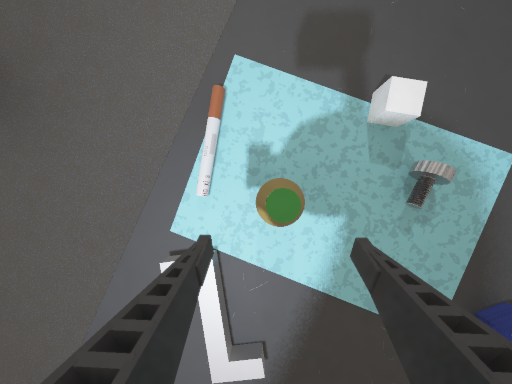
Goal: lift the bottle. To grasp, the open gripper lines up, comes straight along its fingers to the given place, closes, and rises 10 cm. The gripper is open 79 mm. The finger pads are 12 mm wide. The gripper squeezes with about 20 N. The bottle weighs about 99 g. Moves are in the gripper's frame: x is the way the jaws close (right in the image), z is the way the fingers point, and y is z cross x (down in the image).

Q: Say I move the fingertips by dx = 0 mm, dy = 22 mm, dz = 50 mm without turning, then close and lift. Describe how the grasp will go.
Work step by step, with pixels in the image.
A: Open fingertips: (230, 223) and (321, 224)
Their height above the table: 83 mm
Way in: clear.
The fingers overlap it by 4 mm from their tips.
They only catch its edge, so the first finger pushes it aside.
Answer: A finger catches its edge, and pushes it aside.

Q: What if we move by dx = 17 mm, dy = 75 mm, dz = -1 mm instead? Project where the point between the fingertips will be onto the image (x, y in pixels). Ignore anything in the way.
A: (298, 323)

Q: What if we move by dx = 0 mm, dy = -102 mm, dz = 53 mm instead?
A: (282, 47)
